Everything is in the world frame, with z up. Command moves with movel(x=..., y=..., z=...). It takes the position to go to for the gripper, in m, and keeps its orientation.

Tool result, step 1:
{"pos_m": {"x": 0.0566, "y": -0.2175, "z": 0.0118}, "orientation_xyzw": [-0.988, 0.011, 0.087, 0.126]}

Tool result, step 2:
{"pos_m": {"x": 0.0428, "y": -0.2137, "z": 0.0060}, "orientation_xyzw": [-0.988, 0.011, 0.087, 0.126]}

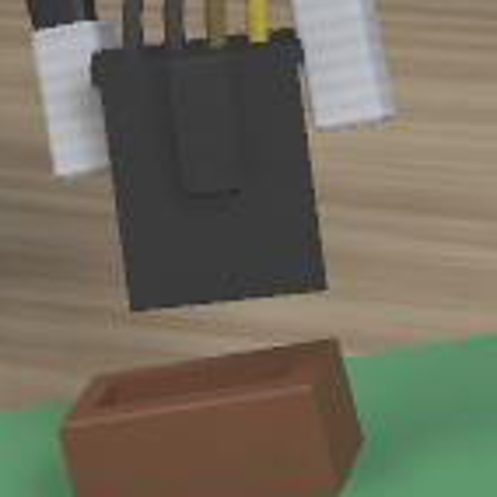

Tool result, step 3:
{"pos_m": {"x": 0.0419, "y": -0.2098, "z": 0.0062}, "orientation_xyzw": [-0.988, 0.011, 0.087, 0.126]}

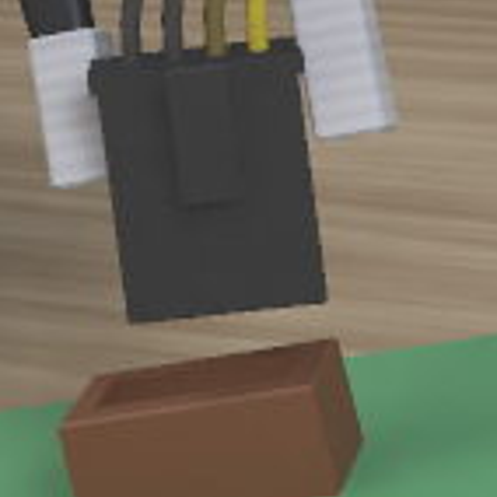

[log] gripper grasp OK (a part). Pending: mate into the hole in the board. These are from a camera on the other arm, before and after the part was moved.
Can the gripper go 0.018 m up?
movel(x=0.0419, y=-0.2098, z=0.0242)
